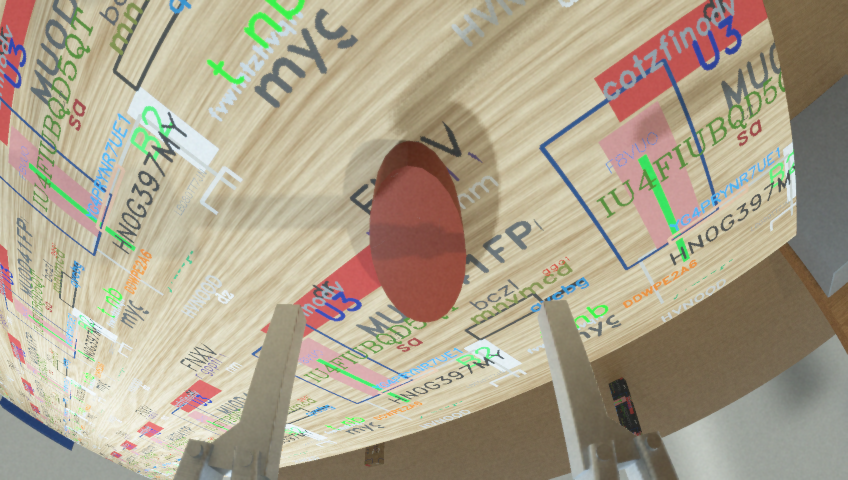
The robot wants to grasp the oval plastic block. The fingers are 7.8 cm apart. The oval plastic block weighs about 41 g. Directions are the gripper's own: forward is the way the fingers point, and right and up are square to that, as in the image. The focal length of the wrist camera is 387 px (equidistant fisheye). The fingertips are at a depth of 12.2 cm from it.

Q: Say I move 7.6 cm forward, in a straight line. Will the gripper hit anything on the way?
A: Yes

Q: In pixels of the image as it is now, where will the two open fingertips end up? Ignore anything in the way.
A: (337, 185) and (502, 183)

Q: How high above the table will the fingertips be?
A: -2.4 cm

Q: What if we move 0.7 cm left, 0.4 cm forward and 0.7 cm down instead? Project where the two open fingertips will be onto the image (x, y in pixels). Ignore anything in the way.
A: (291, 315) and (513, 314)

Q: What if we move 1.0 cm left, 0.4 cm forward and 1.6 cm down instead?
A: (290, 330) and (502, 329)

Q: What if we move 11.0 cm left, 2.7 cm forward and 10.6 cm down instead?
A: (193, 374) and (302, 385)
